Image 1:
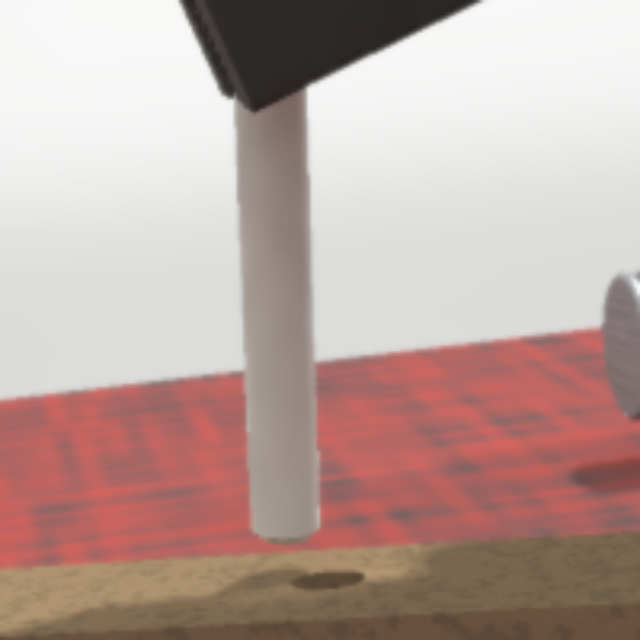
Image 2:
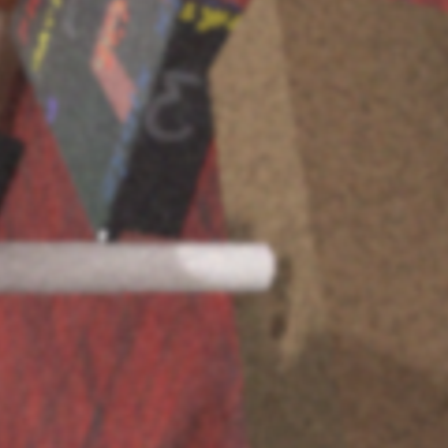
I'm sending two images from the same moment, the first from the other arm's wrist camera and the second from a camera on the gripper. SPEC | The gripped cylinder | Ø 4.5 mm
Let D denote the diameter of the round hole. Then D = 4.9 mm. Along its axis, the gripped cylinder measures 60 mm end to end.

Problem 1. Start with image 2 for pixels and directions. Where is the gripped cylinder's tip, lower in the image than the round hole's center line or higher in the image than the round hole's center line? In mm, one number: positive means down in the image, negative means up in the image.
-4.6
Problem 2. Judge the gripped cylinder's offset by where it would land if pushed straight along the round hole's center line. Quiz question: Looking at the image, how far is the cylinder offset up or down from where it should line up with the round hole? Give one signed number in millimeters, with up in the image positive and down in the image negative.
+4.6 mm
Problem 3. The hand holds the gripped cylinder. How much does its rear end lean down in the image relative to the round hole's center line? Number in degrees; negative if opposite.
8
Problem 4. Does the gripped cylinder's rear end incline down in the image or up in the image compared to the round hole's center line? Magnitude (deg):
Down, 8°
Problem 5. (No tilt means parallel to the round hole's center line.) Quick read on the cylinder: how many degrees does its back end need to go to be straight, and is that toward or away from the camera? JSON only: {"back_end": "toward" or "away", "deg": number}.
{"back_end": "toward", "deg": 2}
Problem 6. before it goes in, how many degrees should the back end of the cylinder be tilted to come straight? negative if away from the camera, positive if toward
+2°
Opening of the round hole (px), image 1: (328, 580)
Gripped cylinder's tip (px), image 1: (285, 537)
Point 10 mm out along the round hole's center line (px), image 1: (313, 425)
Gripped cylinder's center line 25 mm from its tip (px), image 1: (272, 146)
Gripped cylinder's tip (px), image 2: (270, 267)
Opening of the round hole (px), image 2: (280, 317)
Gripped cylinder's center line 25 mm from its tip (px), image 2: (17, 268)
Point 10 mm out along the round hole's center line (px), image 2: (186, 304)
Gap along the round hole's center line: 2.2 mm
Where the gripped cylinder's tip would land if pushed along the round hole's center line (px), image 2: (290, 270)
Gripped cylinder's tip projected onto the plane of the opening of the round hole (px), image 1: (289, 570)
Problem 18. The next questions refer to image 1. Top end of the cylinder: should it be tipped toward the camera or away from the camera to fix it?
away
